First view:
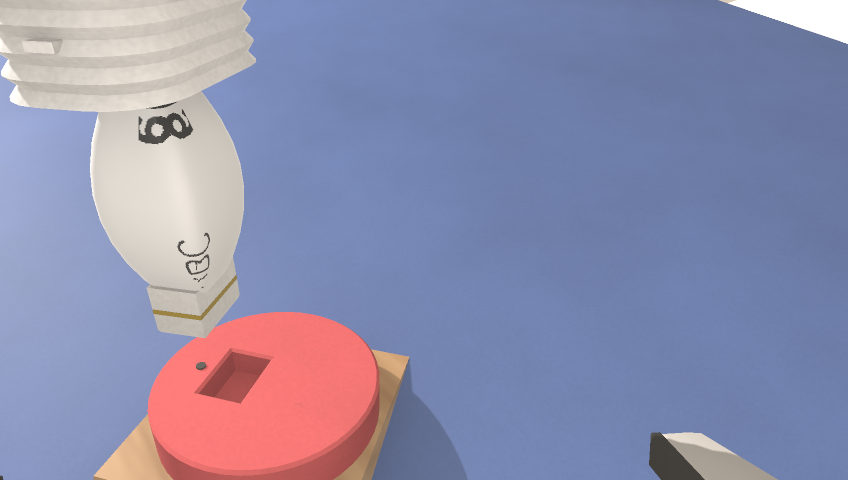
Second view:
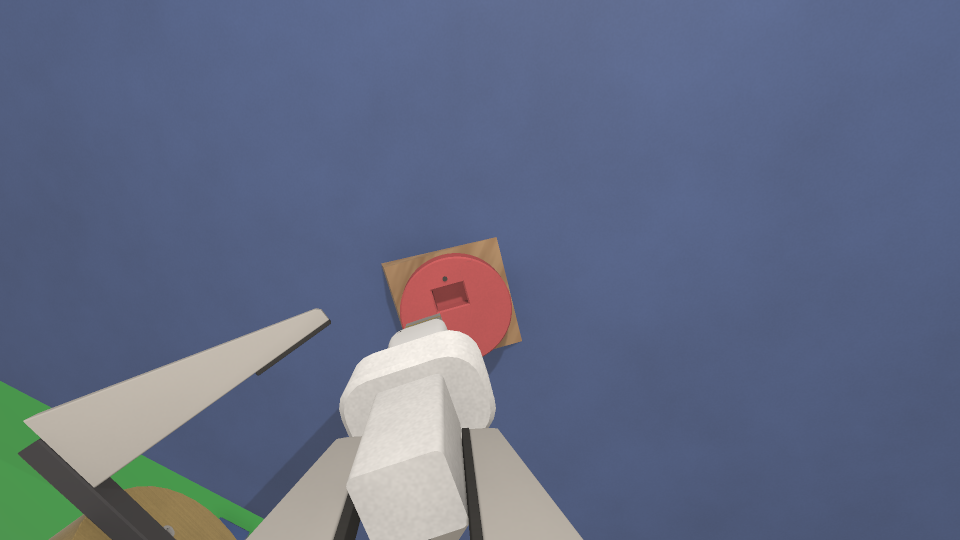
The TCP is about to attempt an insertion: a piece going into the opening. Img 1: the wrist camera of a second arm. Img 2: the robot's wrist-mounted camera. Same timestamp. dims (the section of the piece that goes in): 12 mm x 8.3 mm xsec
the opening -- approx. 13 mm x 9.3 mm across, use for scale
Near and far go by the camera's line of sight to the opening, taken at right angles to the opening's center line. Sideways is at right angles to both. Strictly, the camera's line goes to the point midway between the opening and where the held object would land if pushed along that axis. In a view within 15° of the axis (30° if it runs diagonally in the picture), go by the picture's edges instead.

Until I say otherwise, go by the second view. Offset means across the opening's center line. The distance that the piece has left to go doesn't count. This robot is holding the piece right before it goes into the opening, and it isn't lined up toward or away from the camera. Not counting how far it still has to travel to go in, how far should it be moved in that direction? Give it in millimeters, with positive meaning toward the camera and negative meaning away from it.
+4.3 mm
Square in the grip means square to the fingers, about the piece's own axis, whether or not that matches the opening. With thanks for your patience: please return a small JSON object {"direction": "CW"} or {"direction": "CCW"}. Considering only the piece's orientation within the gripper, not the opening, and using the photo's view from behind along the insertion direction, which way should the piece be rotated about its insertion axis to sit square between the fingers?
{"direction": "CW"}
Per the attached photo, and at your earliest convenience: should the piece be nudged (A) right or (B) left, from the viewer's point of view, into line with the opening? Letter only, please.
A
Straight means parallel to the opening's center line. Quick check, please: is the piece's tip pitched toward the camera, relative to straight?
No
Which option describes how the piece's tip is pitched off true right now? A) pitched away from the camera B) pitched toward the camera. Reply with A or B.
A
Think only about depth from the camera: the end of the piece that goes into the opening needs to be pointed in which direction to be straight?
Toward the camera
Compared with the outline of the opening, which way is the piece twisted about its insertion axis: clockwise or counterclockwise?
It's twisted counterclockwise.
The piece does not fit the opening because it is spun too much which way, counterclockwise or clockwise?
counterclockwise
